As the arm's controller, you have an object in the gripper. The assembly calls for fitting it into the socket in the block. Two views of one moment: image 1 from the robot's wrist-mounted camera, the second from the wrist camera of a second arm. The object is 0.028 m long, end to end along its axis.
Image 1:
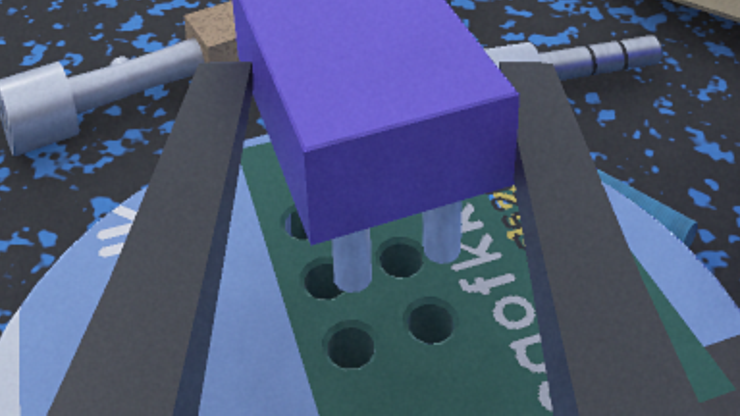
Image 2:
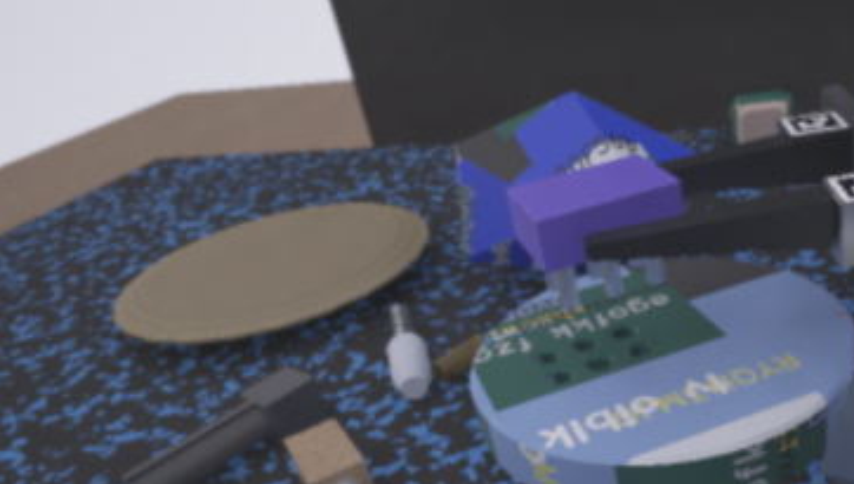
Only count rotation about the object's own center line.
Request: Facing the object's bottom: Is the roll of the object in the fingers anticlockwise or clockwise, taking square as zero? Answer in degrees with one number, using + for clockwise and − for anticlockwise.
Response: 20
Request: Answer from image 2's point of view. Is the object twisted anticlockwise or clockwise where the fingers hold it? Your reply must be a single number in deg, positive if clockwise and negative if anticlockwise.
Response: -20
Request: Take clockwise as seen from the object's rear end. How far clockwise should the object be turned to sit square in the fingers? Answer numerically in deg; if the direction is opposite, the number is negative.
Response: 20
